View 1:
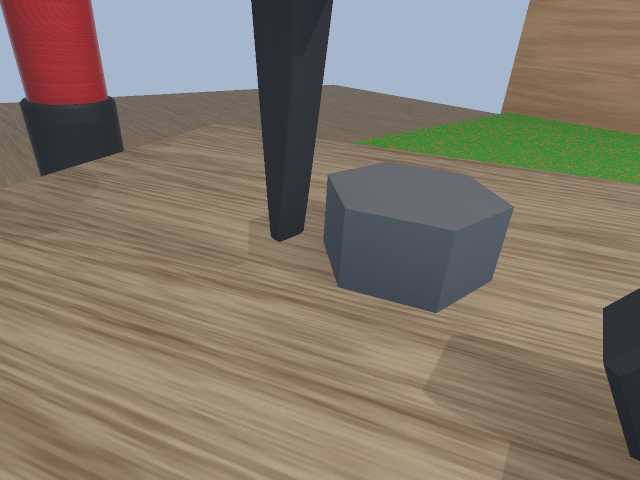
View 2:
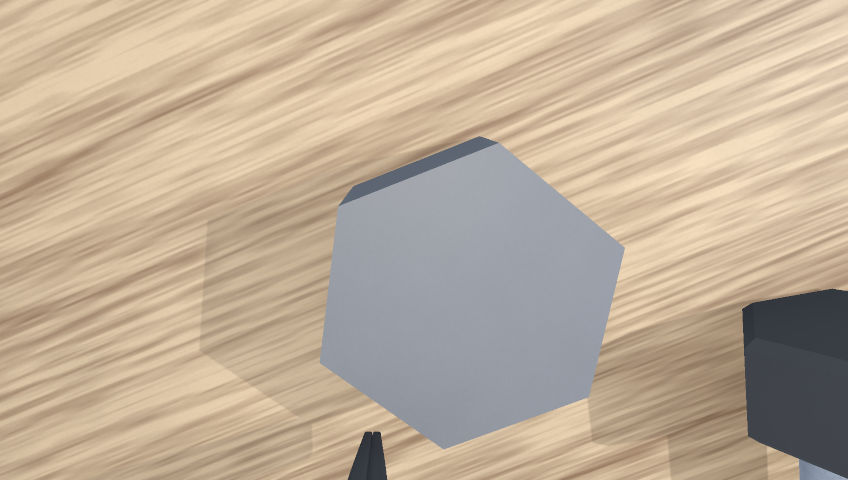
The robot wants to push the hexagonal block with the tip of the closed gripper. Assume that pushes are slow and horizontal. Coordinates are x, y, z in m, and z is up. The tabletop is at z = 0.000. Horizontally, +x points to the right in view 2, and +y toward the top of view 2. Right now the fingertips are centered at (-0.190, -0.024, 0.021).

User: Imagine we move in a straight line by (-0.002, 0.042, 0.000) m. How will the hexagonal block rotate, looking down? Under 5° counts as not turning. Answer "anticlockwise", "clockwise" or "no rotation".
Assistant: clockwise

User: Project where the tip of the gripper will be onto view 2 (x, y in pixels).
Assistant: (361, 322)

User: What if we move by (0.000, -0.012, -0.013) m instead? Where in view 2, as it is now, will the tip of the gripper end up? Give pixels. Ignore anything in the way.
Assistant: (376, 458)
